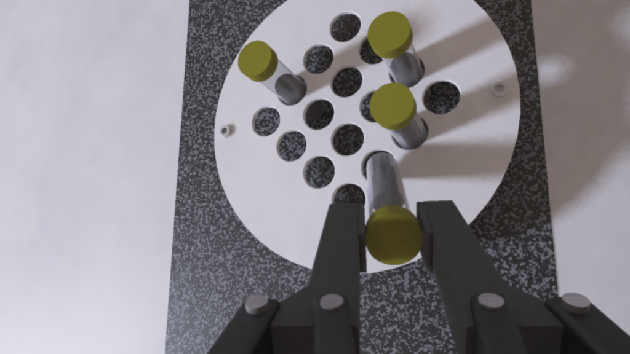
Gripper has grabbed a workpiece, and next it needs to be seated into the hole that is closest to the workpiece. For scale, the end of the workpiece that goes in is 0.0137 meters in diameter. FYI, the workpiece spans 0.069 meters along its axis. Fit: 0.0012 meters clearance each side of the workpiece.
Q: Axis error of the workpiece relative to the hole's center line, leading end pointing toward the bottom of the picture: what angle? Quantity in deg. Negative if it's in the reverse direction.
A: -30.3
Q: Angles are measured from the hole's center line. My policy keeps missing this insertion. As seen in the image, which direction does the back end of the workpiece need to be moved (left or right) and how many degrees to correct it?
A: Left, 13.5 degrees
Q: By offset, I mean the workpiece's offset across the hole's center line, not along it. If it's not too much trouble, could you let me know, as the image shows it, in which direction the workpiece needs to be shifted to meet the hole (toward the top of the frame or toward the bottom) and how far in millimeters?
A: Toward the top of the frame, 1.7 mm
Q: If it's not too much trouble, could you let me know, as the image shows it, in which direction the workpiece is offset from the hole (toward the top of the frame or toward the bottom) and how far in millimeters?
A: Toward the bottom of the frame, 1.7 mm
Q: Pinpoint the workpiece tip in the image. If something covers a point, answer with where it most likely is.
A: (382, 166)
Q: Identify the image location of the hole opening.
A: (378, 166)
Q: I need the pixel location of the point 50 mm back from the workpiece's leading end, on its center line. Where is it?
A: (389, 213)
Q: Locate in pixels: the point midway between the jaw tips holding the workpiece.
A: (390, 220)
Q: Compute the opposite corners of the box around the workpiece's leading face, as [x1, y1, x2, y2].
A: [367, 153, 396, 180]
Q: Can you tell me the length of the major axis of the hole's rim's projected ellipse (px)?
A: 35 px
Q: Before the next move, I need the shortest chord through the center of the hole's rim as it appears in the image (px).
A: 33 px
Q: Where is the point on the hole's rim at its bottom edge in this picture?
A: (379, 183)
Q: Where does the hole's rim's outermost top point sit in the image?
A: (378, 149)
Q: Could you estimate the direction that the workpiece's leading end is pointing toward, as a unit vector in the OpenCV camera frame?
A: [0.10, -0.33, 0.94]
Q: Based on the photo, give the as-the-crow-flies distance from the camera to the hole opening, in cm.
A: 20.0 cm
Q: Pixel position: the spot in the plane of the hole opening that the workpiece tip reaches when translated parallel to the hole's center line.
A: (385, 169)
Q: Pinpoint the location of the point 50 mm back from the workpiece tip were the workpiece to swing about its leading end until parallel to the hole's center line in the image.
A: (347, 137)
